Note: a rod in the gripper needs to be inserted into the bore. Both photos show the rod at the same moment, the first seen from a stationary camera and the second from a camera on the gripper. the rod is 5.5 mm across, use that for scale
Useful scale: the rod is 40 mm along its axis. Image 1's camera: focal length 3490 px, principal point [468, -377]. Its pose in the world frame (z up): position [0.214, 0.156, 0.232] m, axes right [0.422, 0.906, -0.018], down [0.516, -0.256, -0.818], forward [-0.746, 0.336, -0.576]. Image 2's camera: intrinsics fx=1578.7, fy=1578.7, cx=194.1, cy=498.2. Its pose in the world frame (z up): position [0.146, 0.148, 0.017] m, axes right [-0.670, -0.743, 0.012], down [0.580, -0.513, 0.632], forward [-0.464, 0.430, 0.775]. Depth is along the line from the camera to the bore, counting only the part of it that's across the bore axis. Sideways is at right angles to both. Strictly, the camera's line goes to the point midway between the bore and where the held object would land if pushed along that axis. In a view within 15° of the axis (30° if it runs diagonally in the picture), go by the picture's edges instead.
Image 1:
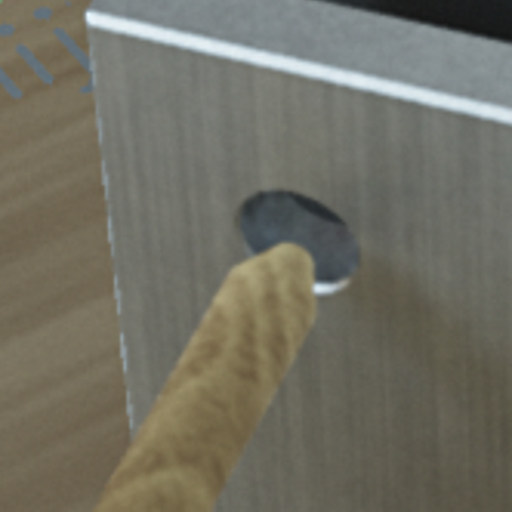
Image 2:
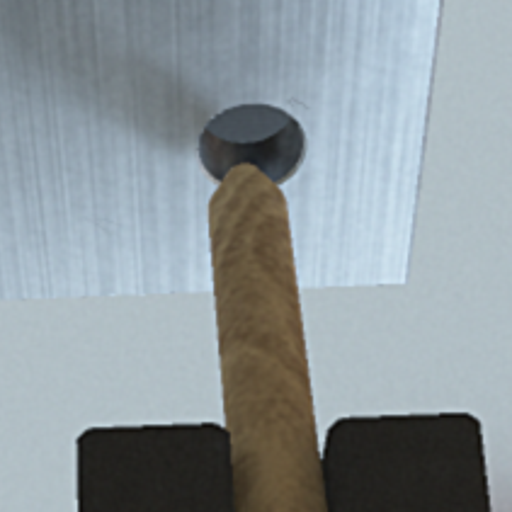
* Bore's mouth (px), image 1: [297, 241]
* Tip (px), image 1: [293, 258]
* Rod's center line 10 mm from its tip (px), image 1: [223, 382]
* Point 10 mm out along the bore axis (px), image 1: [229, 364]
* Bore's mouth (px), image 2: [251, 149]
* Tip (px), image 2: [243, 177]
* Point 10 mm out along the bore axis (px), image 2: [261, 245]
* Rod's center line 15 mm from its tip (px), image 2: [260, 331]
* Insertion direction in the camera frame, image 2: [-0.05, -0.77, 0.63]
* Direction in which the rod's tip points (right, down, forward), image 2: [-0.05, -0.78, 0.62]
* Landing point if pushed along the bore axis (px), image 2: [241, 158]
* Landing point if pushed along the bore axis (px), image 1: [306, 234]
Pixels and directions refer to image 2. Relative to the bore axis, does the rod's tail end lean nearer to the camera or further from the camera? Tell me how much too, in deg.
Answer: Further, 1°
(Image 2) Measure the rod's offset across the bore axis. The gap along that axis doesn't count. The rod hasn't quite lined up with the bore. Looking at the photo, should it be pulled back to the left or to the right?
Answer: It should be pulled back to the right.
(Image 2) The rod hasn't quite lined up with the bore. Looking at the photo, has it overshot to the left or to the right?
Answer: It has overshot to the left.
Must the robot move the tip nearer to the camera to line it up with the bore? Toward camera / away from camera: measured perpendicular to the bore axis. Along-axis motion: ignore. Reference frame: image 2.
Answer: Yes
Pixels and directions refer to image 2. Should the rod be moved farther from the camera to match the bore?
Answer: No
